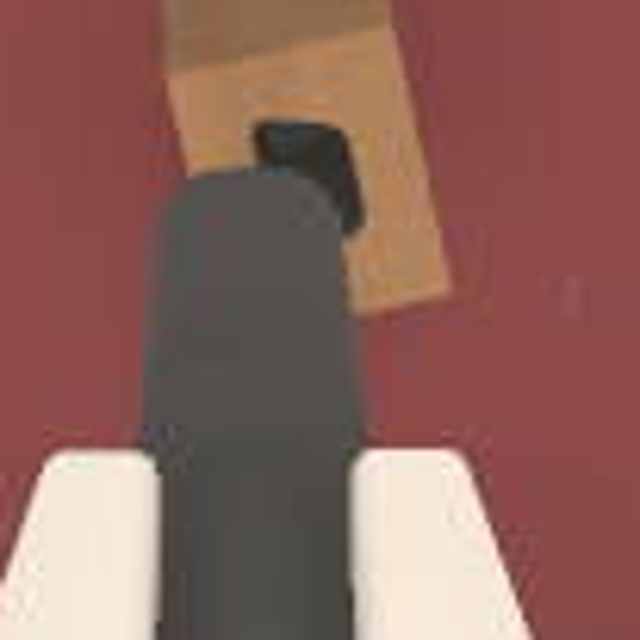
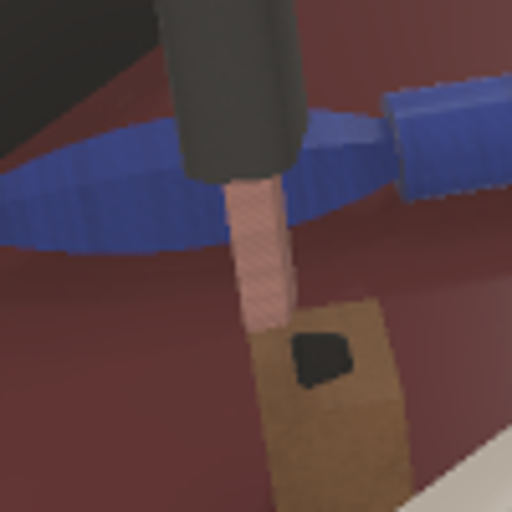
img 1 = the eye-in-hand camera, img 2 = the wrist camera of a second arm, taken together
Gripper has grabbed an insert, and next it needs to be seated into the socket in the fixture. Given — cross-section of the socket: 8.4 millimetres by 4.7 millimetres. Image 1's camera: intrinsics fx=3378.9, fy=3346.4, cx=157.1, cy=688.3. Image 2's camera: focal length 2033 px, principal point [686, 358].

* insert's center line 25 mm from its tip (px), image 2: [233, 41]
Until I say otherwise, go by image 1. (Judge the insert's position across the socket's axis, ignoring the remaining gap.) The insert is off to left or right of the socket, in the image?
Left
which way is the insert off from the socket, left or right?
left
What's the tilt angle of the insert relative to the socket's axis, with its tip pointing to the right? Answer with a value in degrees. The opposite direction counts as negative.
1
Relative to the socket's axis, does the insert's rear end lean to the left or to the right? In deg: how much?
left, 1°
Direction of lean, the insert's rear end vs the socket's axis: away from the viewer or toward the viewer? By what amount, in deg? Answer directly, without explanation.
toward, 8°
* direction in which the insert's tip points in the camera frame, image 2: [0.04, 0.88, 0.47]
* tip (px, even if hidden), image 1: [246, 245]
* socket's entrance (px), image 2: [322, 356]
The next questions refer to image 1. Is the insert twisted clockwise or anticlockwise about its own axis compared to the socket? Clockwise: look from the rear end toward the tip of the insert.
clockwise
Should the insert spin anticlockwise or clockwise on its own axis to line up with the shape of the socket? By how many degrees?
anticlockwise, 13°
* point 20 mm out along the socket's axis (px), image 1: [330, 344]
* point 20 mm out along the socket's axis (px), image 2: [296, 164]
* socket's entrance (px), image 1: [311, 187]
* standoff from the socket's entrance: 6 mm
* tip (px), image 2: [272, 312]
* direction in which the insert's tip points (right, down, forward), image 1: [0.02, -0.39, 0.92]
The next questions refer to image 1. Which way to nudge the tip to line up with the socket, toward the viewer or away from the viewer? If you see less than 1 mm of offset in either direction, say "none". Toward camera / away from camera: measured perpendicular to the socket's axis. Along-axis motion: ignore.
none
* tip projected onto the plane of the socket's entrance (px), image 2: [280, 363]
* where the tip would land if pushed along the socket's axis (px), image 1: [243, 204]
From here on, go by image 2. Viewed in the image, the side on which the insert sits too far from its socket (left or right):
Left
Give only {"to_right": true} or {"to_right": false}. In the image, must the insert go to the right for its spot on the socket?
{"to_right": true}
